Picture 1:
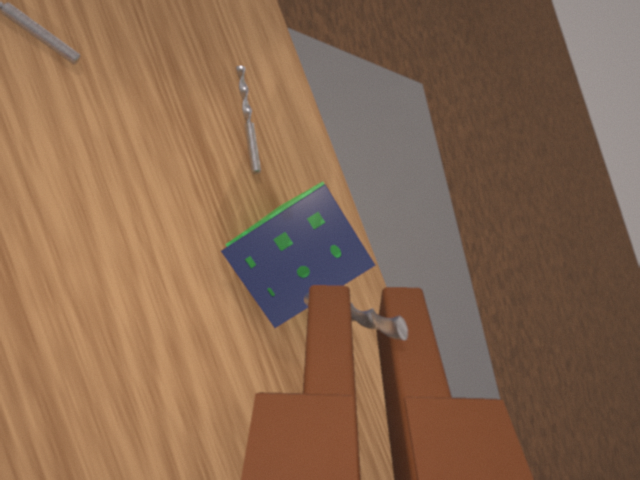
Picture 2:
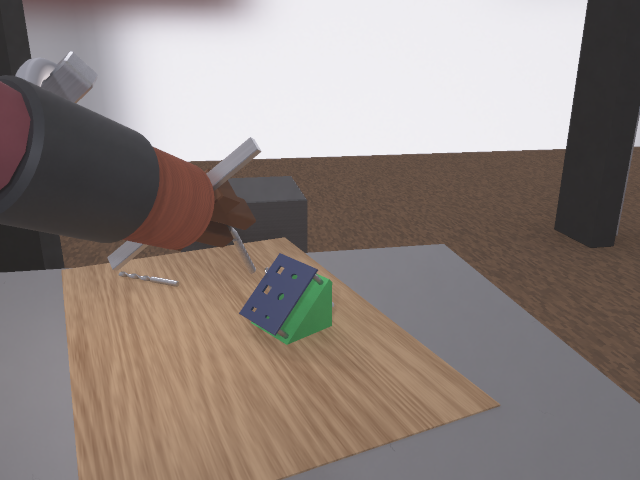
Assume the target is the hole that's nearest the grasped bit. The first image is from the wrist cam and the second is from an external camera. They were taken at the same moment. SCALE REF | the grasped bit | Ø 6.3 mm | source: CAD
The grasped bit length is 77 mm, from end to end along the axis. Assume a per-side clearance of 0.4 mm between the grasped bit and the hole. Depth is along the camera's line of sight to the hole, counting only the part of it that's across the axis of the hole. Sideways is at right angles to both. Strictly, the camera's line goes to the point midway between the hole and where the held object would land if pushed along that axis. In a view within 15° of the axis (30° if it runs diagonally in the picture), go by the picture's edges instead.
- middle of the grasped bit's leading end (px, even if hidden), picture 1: (310, 299)
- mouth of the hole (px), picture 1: (303, 272)
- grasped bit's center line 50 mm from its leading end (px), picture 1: (358, 314)
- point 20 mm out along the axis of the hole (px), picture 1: (304, 282)
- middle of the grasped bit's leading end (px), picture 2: (252, 271)
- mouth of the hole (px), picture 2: (280, 296)
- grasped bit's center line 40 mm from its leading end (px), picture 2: (233, 232)
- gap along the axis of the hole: 43.8 mm
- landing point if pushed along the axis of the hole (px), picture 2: (283, 295)
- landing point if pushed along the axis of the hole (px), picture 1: (307, 273)
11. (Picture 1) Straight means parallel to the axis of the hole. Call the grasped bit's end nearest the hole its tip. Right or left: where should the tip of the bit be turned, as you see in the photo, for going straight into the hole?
right
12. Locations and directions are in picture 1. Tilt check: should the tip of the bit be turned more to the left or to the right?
right
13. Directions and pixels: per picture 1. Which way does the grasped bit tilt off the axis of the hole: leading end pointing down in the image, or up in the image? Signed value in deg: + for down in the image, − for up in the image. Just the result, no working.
11.5
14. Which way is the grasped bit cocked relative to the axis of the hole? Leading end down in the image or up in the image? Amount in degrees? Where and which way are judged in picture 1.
down, 11.5°
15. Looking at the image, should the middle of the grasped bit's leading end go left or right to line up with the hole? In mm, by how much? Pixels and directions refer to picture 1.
left, 2.3 mm
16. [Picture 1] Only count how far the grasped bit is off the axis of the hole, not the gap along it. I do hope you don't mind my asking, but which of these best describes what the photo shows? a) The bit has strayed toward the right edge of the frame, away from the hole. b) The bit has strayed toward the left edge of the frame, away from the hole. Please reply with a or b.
a
